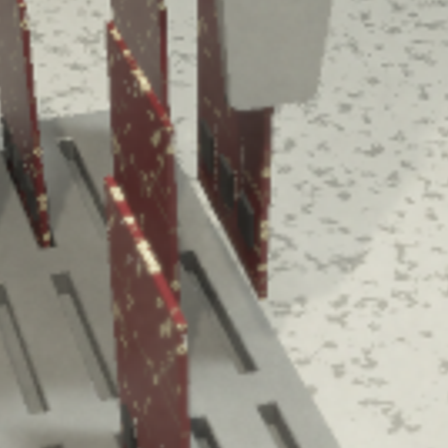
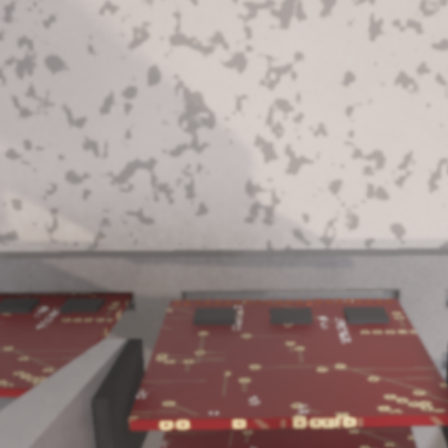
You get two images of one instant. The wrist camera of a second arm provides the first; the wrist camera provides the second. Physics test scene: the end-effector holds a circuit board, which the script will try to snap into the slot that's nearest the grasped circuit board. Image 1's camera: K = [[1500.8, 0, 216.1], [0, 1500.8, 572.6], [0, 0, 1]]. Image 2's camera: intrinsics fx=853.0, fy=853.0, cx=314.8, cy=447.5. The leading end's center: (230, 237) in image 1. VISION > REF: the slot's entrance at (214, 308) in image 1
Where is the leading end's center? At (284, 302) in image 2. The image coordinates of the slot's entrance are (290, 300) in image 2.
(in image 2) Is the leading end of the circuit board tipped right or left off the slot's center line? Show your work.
Leading end at (284, 302)
50 mm back along its center line: (295, 391)
If it were straight, that would be at (278, 392)
The difference has a component of 17.1 px right
At about 6.75 px/mm, that's 17.1 / 6.75 = 2.5 mm
Its back end leans asin(2.5 / 50) = 3° that way, so its leading end points left
=> Left

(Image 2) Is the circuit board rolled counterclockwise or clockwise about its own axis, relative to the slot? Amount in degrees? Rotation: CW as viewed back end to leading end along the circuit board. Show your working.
Across its leading end, its midline runs from (172, 303) to (395, 302)
Matched to the slot, that would run from (172, 305) to (395, 300)
So it's rolled about 1° clockwise
=> 1° clockwise

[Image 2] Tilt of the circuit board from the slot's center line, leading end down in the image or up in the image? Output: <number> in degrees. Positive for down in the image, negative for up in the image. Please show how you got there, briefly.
Leading end at (284, 302)
50 mm back along its center line: (295, 391)
If it were straight, that would be at (278, 392)
The difference has a component of 0.2 px up in the image
At about 6.31 px/mm, that's 0.2 / 6.31 = 0.0 mm
Its back end leans asin(0.0 / 50) = 0° that way
=> 0

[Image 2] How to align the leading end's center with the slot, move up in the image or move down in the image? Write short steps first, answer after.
Leading end at (284, 302), slot at (290, 300)
Gap along the axis ≈ 16.3 mm
Pushed straight in, it lands at (286, 283)
Its miss has a component of 17.0 px up in the image
Scale that way ≈ 4.48 px/mm
Offset = 17.0 / 4.48 = 3.8 mm
=> Down

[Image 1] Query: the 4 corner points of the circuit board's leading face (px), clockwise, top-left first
(197, 180), (204, 179), (265, 299), (258, 300)

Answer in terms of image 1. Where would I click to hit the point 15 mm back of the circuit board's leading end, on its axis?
(231, 174)

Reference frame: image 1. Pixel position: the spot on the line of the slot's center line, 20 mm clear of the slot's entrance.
(213, 226)

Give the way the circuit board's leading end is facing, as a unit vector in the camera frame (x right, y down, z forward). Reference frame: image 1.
[-0.01, 0.68, 0.73]

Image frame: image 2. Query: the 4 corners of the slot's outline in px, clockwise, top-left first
(181, 292), (399, 290), (398, 307), (182, 309)

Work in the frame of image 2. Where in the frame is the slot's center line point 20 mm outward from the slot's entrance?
(289, 326)

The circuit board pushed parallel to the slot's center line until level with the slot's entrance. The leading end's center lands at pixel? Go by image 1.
(230, 302)

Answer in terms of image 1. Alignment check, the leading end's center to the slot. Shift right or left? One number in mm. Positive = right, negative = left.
-3.4

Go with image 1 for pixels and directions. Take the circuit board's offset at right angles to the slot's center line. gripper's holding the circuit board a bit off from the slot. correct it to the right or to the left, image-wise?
to the left
